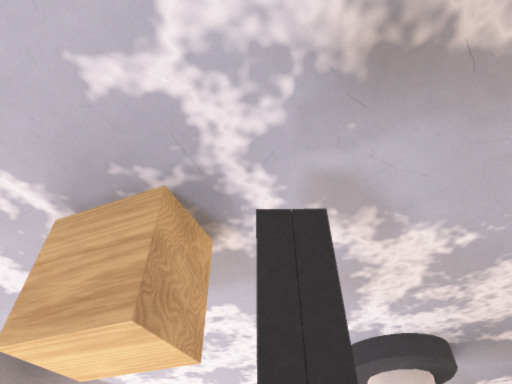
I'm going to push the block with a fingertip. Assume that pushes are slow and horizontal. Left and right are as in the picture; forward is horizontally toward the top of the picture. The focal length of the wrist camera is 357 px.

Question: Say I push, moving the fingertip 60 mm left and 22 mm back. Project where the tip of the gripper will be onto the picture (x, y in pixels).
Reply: (119, 266)

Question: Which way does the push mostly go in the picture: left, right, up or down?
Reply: left

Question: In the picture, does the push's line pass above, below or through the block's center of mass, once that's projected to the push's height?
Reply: Above it

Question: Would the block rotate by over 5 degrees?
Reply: Yes

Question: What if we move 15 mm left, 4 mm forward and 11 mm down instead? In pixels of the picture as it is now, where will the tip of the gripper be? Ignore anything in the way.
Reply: (243, 194)

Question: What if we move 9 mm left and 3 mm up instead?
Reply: (261, 235)
